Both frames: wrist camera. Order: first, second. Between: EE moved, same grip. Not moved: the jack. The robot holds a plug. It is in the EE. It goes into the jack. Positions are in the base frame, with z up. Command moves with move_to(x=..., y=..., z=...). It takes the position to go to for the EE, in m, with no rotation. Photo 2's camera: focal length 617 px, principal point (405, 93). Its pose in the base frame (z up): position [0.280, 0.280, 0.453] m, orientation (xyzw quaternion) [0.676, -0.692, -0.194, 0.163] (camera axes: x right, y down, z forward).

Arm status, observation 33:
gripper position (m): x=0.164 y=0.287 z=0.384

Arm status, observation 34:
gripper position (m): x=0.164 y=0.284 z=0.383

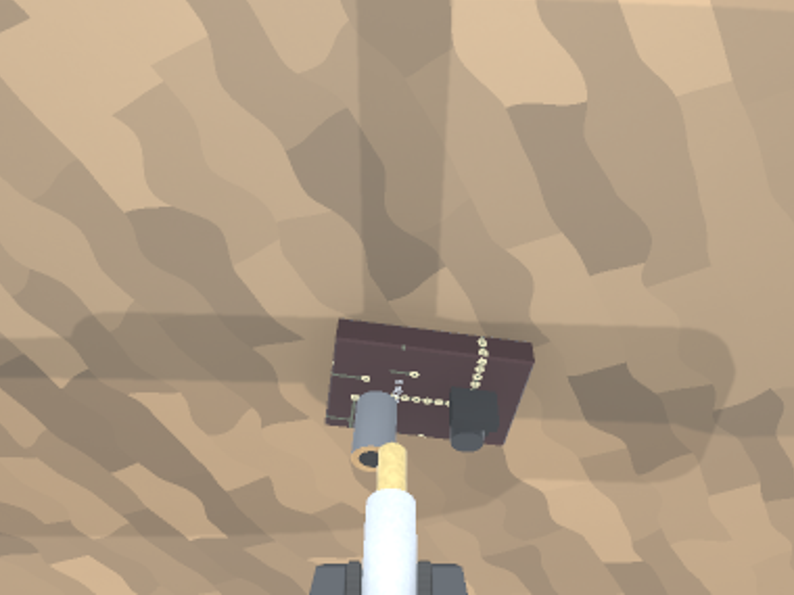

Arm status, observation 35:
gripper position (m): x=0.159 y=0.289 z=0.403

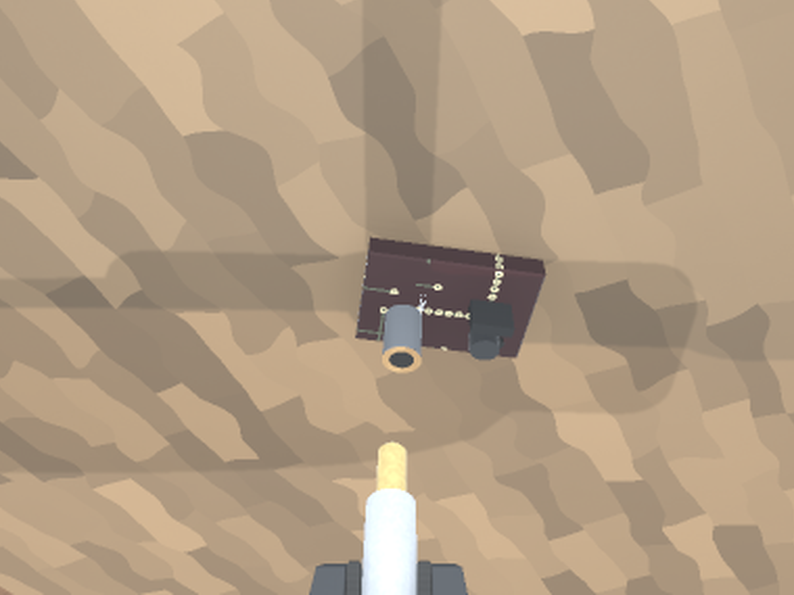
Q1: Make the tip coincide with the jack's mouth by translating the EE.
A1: move_to(x=0.159, y=0.288, z=0.383)
